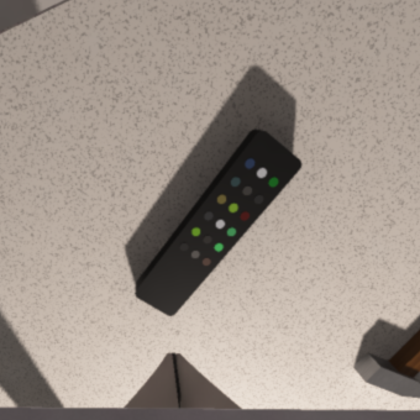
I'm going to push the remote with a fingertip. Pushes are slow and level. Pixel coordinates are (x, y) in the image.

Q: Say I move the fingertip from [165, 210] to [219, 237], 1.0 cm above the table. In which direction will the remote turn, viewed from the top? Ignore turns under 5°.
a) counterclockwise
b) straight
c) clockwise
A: b
